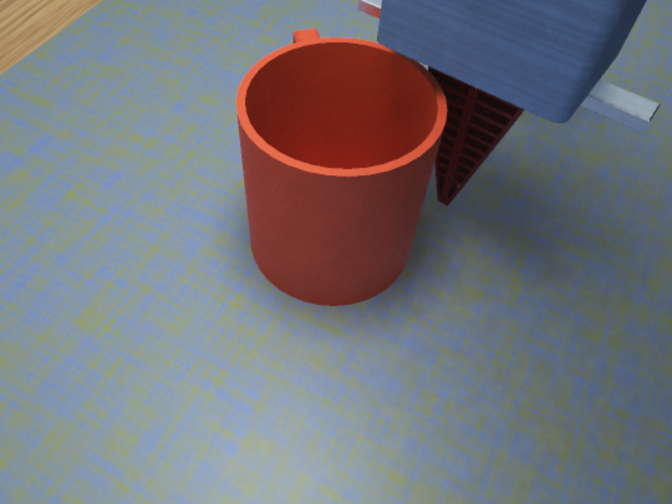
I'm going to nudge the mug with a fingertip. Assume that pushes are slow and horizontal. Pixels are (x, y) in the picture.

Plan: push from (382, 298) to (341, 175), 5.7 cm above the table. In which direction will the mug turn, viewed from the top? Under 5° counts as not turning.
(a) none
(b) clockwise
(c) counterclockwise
a
